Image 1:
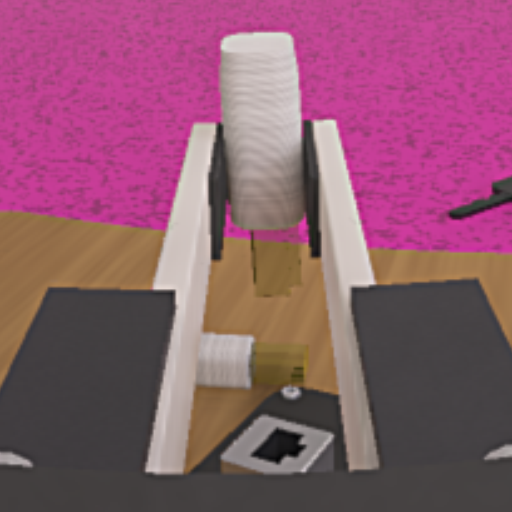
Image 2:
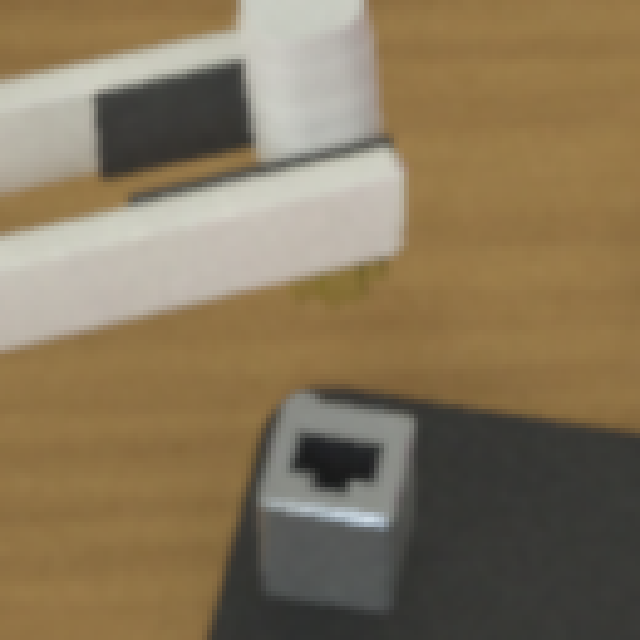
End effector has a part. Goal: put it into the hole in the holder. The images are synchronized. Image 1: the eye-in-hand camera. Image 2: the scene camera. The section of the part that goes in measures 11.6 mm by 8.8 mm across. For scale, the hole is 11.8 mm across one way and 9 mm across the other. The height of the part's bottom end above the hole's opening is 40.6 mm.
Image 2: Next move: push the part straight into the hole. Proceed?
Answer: Not yet. Tilt the part's rear end 3 deg right, pivoting on its lower end. Twist it 29 deg clockwise, as seen from its rear end. Then guide it straight in.
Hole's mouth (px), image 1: (277, 445)
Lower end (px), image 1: (272, 281)
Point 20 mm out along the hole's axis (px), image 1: (275, 369)
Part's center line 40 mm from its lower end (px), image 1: (259, 89)
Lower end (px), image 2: (333, 272)
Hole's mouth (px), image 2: (336, 457)
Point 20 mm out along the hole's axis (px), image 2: (335, 370)
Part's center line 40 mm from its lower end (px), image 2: (308, 50)
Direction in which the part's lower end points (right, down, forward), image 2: [0.03, 0.63, 0.78]
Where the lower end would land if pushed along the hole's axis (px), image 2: (337, 458)
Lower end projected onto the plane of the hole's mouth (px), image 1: (278, 445)
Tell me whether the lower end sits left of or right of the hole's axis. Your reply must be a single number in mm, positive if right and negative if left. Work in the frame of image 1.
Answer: 0.1
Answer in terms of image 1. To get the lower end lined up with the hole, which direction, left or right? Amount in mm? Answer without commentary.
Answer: Left, 0.1 mm
